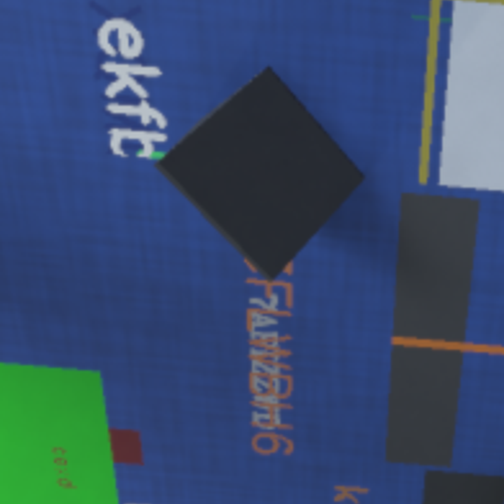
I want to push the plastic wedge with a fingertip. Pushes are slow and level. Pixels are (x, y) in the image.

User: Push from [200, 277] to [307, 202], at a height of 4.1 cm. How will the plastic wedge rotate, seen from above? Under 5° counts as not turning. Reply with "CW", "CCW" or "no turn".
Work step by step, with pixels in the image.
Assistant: In the image, it goes mostly right.
The center of mass is at [264, 171]. Projected to the push's height, it's at [245, 199].
The push's line passes below the center of mass.
Pushing right, below the center of mass, turns it counterclockwise.
Answer: CCW
